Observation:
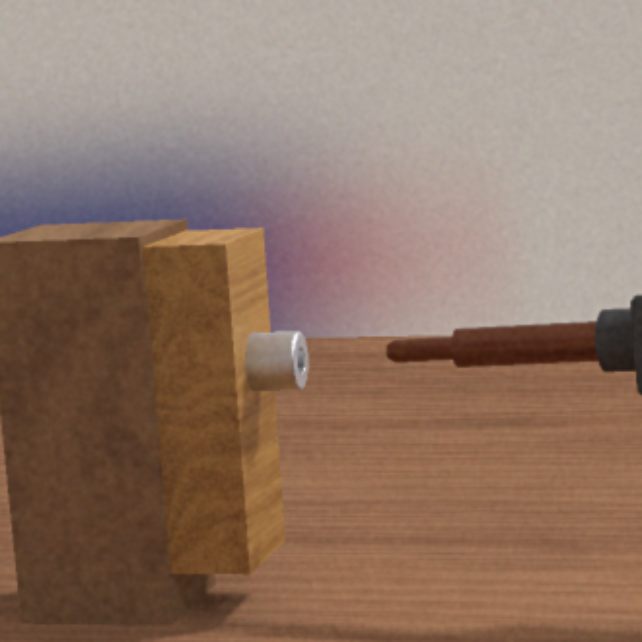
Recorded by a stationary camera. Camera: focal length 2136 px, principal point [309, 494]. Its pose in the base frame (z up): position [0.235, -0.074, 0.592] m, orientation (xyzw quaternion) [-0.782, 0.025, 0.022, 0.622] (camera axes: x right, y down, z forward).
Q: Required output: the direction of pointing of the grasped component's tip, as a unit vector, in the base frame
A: [-0.91, 0.42, -0.05]
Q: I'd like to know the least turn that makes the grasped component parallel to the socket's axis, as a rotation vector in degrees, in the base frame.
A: [1, 3, 10]
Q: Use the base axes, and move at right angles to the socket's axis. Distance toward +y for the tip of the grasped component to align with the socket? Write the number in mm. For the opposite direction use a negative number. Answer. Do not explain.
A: -10.4
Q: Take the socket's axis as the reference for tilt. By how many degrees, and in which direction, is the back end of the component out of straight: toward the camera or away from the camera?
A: 9.9°, toward the camera
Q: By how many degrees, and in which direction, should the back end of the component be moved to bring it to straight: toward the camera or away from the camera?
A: 9.9°, away from the camera
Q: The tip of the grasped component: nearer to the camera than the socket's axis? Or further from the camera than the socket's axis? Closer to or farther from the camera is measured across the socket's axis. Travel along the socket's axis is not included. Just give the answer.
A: further
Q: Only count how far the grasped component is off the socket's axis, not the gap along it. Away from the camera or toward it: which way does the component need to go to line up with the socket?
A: toward
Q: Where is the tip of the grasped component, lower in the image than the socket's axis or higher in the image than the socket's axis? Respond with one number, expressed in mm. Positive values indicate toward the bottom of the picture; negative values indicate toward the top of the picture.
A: -1.6
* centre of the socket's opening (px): [301, 360]
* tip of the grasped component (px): [389, 351]
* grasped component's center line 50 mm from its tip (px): [607, 340]
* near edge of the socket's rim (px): [297, 360]
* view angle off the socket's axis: 74.6°
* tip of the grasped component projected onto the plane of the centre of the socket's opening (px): [313, 353]
